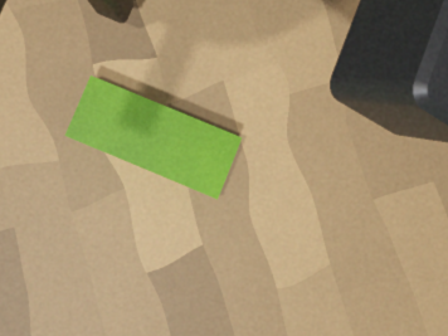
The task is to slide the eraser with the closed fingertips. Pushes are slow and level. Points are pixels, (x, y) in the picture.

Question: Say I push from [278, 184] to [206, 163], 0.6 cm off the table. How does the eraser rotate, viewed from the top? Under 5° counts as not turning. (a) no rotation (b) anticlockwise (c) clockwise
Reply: a
